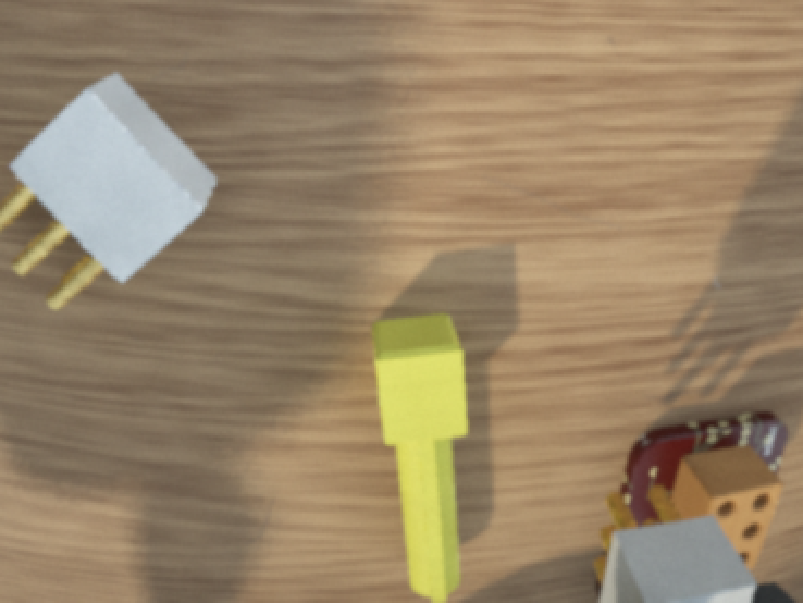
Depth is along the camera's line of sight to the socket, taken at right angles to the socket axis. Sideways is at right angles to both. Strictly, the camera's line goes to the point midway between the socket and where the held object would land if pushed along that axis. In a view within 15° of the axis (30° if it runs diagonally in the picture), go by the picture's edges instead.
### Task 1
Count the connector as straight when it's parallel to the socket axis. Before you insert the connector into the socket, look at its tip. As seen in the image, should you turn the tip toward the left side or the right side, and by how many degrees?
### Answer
The left side, 2.1 degrees
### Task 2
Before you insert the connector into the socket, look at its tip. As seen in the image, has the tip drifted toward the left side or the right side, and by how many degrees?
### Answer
The right side, 2.1 degrees
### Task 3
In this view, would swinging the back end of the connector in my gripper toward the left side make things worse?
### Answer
Yes
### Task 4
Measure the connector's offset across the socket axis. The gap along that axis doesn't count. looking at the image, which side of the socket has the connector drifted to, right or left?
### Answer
left
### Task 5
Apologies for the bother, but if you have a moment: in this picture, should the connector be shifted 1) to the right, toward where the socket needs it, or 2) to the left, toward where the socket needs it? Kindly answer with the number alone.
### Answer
1
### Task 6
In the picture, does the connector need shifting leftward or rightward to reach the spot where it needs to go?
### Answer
It needs shifting rightward.
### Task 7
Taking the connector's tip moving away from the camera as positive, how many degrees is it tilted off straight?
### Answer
2.9°
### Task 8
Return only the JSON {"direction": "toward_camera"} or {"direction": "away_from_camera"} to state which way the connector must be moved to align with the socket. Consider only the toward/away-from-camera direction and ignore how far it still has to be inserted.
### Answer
{"direction": "away_from_camera"}
